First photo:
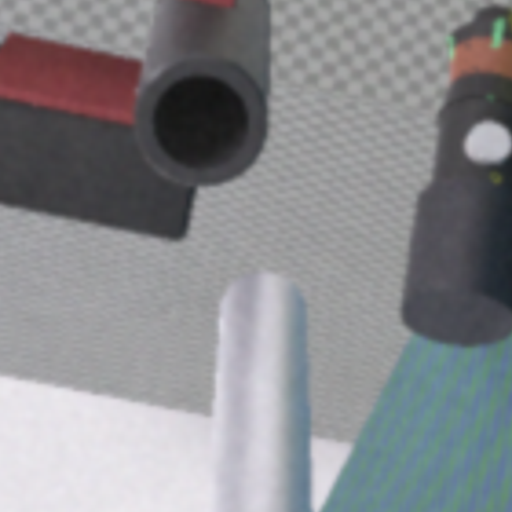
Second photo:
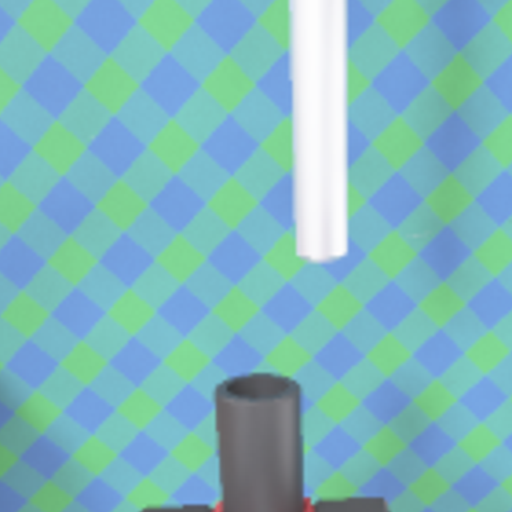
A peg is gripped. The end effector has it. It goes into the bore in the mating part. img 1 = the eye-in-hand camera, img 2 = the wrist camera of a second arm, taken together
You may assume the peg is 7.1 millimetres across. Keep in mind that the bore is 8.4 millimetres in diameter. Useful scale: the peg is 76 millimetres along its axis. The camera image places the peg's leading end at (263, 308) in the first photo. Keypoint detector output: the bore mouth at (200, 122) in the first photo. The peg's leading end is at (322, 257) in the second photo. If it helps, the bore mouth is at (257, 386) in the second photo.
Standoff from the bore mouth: 15.5 mm
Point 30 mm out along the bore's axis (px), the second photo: (246, 154)
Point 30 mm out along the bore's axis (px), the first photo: (186, 243)
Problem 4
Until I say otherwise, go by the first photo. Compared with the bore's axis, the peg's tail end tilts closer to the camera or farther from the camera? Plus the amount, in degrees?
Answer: 0 deg
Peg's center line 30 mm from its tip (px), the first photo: (261, 473)
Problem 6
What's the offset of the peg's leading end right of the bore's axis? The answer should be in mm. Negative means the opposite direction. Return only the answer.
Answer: 6.3
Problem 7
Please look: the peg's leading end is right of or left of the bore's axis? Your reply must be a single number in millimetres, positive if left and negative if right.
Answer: -6.3
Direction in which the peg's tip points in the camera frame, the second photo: [0.03, 0.90, 0.43]
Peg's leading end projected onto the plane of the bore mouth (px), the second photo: (323, 365)
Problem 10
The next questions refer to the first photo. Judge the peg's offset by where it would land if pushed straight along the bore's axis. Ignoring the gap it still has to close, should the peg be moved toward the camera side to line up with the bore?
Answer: Yes
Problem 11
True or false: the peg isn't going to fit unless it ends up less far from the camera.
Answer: True
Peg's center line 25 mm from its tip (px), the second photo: (319, 56)
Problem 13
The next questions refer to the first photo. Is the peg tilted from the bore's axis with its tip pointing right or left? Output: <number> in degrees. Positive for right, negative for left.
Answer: 0
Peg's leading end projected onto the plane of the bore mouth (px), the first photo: (264, 243)
